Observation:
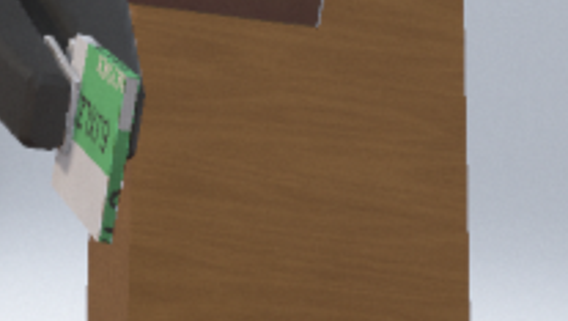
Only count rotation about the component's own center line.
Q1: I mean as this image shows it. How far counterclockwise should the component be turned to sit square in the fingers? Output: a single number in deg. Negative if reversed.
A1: 3

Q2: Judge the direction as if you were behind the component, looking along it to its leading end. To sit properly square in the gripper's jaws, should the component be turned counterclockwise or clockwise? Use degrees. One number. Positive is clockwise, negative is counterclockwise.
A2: 3

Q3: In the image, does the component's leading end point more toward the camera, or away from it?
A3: Toward

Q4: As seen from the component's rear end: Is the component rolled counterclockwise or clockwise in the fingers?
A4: Counterclockwise
